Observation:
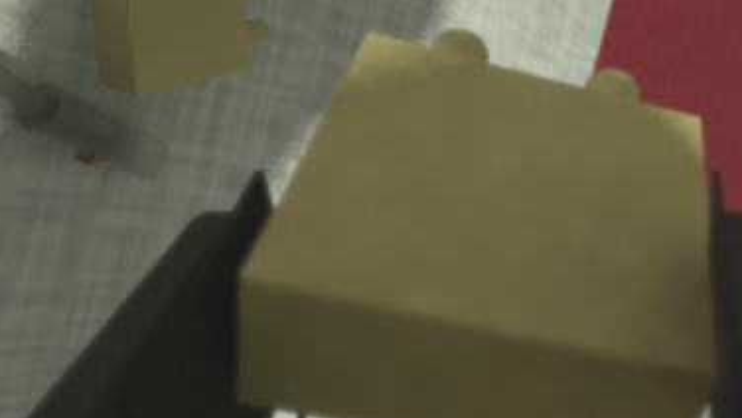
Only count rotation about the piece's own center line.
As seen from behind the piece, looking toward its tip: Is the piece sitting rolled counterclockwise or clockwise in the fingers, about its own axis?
Clockwise
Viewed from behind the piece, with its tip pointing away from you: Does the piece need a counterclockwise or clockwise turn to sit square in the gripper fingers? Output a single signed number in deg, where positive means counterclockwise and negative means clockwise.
17
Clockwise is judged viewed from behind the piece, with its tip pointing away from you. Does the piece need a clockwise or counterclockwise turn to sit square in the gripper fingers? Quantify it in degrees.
Counterclockwise, 17°
